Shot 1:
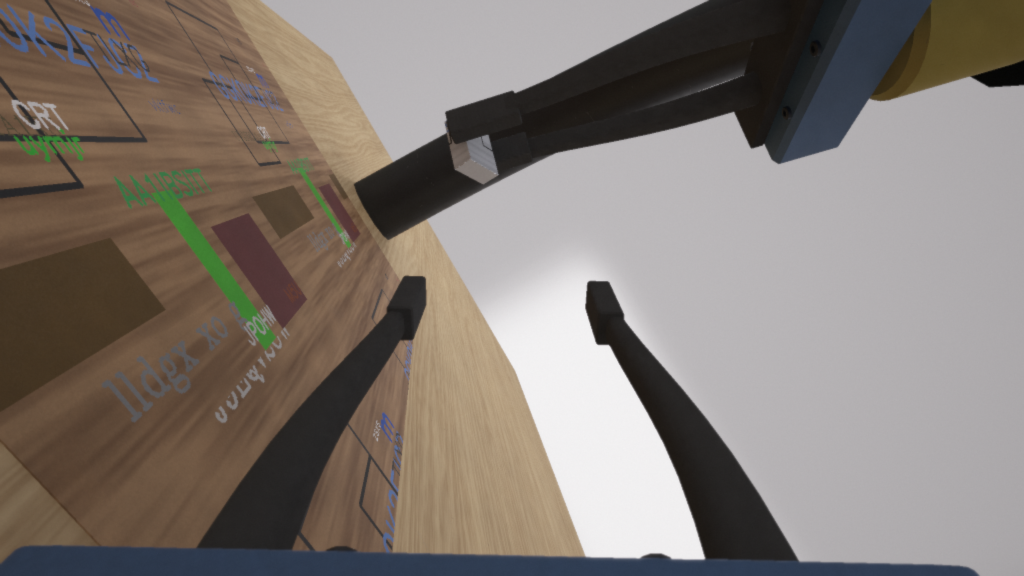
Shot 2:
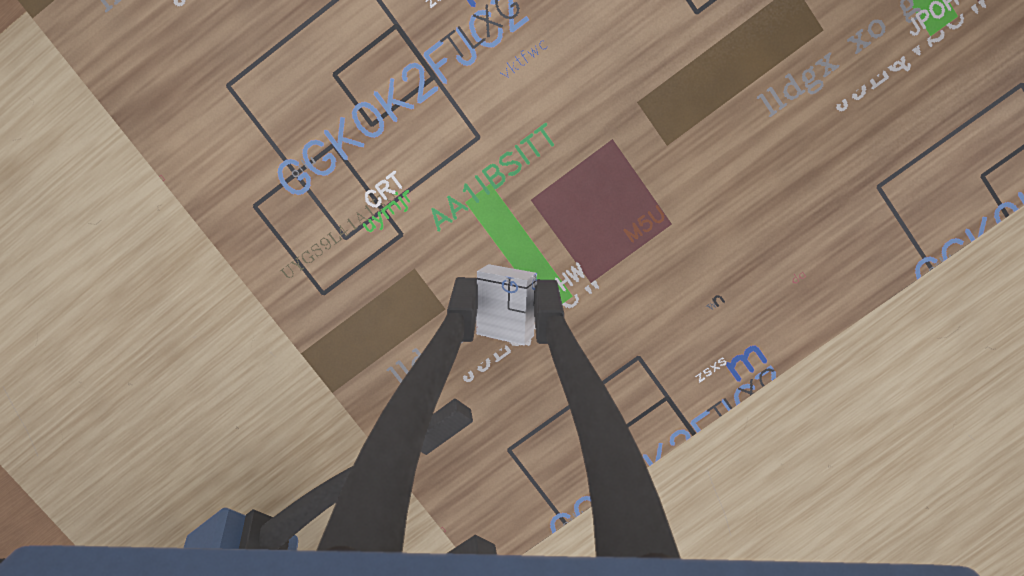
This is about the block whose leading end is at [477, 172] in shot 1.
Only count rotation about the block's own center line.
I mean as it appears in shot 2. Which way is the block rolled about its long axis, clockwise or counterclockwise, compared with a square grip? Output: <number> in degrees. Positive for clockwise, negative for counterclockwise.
25.2
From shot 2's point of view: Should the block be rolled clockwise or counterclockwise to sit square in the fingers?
counterclockwise
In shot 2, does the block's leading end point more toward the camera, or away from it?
away
